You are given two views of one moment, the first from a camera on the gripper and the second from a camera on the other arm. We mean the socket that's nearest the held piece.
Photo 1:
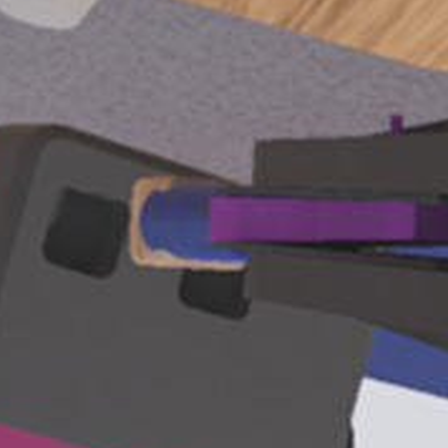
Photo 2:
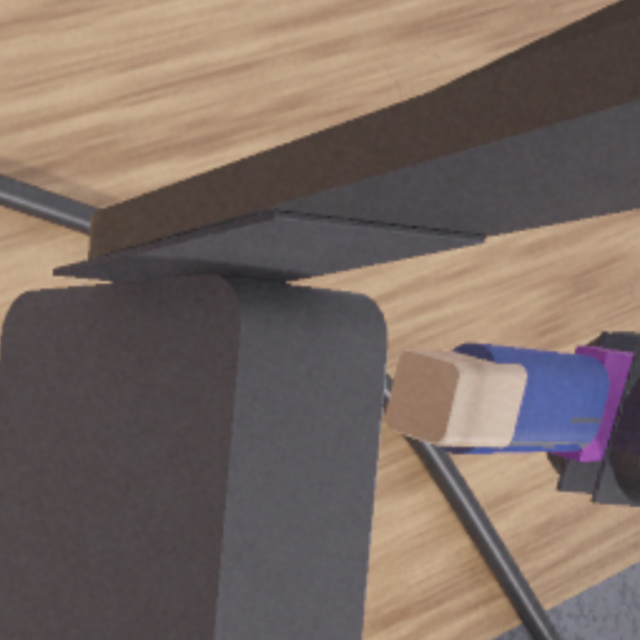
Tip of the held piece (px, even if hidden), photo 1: (169, 223)
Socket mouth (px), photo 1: (86, 231)
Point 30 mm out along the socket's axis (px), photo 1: (213, 248)
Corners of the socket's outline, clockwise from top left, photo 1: (61, 179), (134, 203), (112, 283), (38, 260)
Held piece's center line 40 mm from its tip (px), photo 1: (387, 223)
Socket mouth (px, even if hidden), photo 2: (211, 407)
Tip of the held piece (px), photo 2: (421, 396)
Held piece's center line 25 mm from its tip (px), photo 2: (605, 404)
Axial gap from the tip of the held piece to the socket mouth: 26 mm
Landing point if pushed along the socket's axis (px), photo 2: (204, 375)
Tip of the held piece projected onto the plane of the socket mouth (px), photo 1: (66, 212)

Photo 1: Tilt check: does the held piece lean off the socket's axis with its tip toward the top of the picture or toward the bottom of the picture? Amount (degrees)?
Down, 2°

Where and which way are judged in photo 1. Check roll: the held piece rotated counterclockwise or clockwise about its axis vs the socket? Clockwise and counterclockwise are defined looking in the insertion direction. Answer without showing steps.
Counterclockwise

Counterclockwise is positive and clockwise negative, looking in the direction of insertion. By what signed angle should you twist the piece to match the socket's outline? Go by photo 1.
-13°

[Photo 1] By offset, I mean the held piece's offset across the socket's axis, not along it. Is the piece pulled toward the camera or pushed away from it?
pulled

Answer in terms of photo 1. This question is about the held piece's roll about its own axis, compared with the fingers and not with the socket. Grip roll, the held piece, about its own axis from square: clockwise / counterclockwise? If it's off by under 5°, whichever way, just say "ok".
ok

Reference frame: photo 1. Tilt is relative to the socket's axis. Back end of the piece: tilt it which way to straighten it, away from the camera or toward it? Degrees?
Away from the camera, 2°

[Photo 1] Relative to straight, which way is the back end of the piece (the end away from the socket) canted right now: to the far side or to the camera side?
Camera side

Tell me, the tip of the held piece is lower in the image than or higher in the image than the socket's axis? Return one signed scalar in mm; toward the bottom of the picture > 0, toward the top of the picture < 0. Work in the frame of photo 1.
-2

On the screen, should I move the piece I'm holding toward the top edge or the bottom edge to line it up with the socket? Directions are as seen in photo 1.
bottom

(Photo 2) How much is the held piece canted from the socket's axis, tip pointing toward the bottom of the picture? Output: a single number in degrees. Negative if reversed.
3

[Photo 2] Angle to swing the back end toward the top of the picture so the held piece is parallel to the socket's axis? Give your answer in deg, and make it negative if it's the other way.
-3

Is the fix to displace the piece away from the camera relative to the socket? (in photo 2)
No
